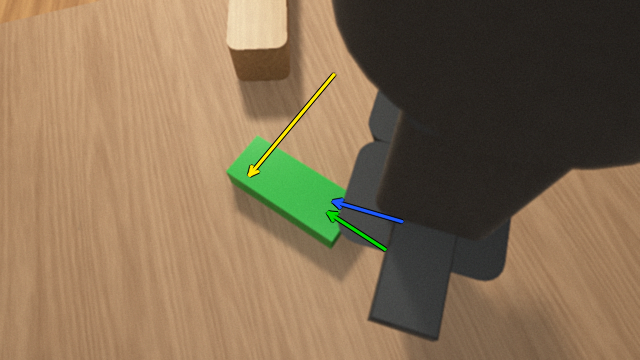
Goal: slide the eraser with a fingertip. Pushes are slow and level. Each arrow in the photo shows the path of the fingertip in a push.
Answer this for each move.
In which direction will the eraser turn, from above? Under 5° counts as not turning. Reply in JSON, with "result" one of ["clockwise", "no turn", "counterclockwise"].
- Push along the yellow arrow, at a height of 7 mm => {"result": "counterclockwise"}
